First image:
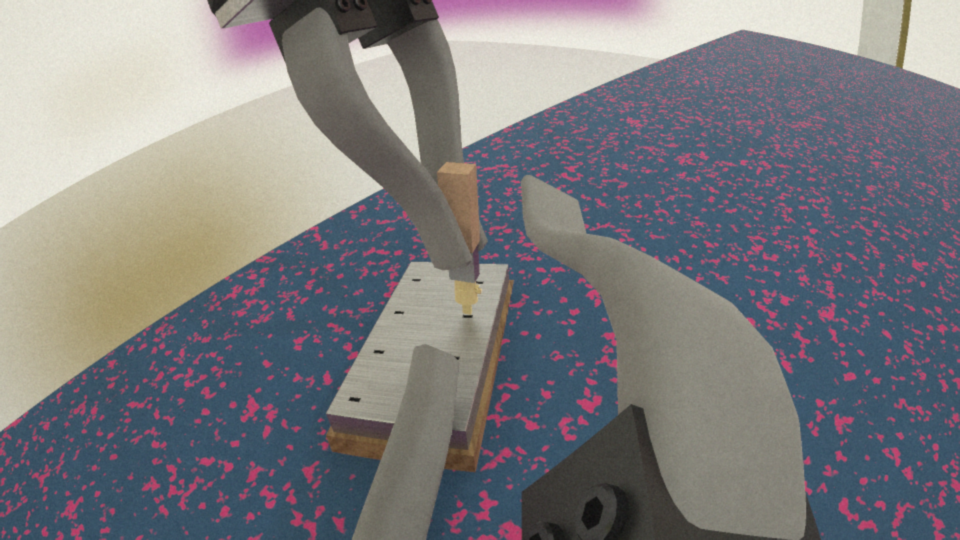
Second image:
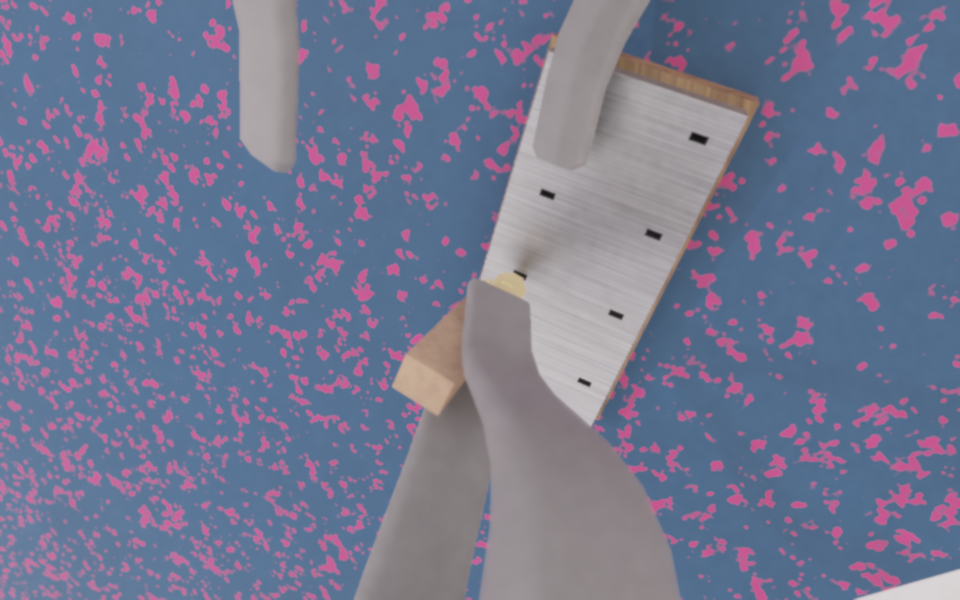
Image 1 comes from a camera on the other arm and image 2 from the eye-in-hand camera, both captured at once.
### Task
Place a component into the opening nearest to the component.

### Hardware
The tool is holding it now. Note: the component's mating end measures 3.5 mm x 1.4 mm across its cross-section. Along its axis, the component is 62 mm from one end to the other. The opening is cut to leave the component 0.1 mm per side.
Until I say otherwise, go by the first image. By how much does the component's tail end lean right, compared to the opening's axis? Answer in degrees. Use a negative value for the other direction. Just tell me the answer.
1

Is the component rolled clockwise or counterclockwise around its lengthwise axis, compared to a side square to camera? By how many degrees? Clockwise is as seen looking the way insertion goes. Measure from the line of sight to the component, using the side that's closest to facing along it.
Can't tell exactly from this view: somewhere between 42° clockwise and 4° counterclockwise. I'd look again from closer, or from another side.

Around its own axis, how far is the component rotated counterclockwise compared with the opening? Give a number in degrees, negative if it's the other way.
-7

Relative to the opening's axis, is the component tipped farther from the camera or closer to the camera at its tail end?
closer

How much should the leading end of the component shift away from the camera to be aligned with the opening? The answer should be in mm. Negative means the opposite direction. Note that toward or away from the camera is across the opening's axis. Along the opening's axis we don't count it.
0.0

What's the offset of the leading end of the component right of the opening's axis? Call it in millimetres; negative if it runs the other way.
0.1

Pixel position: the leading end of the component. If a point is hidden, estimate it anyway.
(467, 313)

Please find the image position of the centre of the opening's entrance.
(467, 316)

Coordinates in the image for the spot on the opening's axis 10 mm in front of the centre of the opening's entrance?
(465, 295)

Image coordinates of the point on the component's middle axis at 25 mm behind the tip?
(463, 260)

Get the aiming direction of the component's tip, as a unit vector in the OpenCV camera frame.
[0.04, 0.81, 0.58]

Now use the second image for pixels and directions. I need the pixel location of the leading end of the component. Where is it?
(517, 277)

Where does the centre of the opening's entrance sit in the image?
(519, 275)

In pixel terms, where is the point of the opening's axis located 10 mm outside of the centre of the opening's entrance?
(509, 290)

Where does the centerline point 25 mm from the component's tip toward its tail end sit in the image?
(488, 311)

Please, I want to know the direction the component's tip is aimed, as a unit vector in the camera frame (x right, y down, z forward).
[0.35, -0.36, 0.86]

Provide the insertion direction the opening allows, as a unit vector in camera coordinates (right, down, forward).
[0.33, -0.44, 0.84]

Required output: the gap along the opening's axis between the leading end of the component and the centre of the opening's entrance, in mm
1.6

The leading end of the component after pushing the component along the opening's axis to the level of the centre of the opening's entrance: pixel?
(519, 275)

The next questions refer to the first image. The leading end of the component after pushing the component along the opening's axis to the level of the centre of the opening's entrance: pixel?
(467, 316)

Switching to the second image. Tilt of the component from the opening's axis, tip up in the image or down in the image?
down
